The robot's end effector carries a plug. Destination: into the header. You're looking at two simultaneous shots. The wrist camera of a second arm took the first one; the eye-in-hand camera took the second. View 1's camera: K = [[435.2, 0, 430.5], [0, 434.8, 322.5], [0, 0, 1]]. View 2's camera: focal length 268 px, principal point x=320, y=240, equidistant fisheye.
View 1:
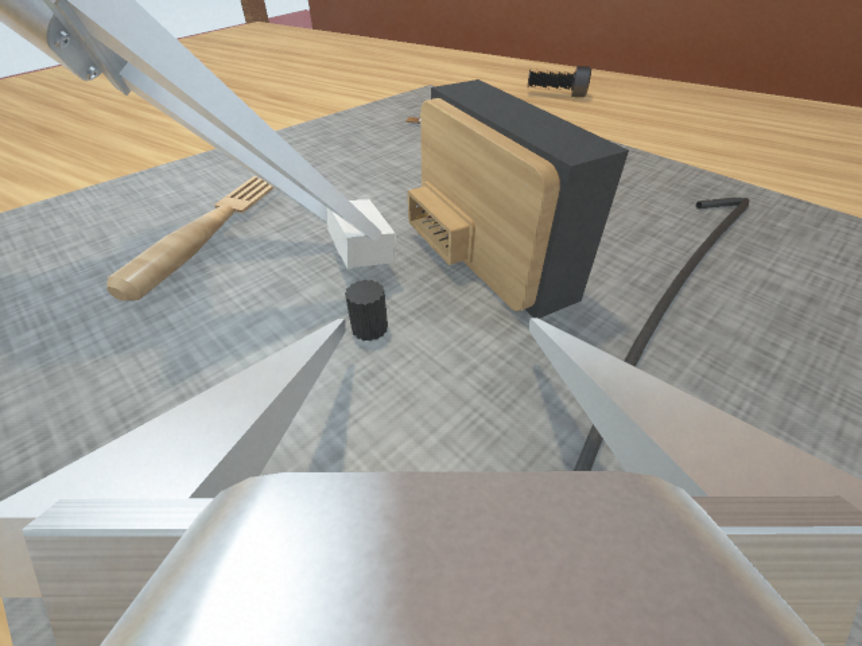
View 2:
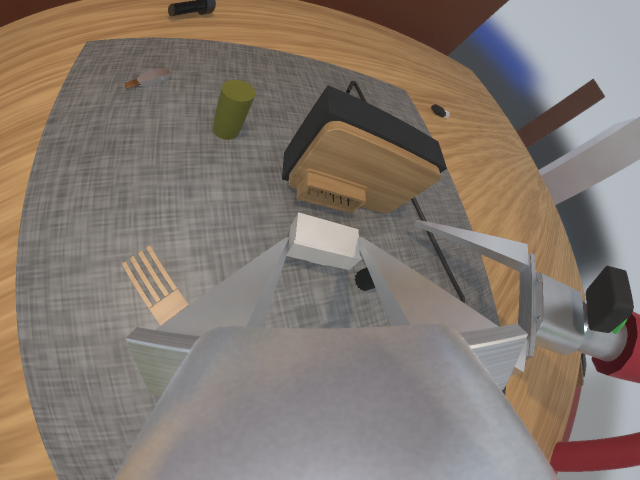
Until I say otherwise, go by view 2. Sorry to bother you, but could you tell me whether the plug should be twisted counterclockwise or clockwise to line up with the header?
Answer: Clockwise
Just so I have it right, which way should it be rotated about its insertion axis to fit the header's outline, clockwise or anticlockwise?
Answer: Clockwise
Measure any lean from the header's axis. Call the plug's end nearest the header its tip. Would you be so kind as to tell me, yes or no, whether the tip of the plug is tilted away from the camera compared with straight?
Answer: Yes
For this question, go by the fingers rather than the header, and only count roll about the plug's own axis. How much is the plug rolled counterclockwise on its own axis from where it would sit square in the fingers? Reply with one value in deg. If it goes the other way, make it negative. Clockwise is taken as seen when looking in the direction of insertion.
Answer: -23
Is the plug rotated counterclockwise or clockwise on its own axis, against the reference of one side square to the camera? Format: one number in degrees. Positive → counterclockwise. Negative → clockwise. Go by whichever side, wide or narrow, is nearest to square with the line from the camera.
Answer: -23
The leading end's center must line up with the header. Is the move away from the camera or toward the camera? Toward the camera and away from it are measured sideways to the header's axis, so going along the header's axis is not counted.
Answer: away
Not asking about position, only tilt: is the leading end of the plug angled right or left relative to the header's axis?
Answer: right
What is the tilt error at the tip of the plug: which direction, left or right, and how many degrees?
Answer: Right, 2°
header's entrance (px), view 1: x=427, y=226
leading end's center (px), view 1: x=381, y=229
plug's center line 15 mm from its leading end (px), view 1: x=350, y=232
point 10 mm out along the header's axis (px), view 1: x=409, y=232
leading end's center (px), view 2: x=324, y=227
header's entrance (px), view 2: x=331, y=200
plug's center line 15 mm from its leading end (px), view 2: x=324, y=248
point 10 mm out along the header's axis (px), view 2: x=332, y=213
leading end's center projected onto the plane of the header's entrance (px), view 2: x=324, y=197
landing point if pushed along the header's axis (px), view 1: x=421, y=218
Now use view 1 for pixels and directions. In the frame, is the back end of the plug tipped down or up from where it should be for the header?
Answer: up
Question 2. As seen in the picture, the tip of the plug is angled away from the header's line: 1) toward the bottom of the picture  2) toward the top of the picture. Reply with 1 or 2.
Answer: 1
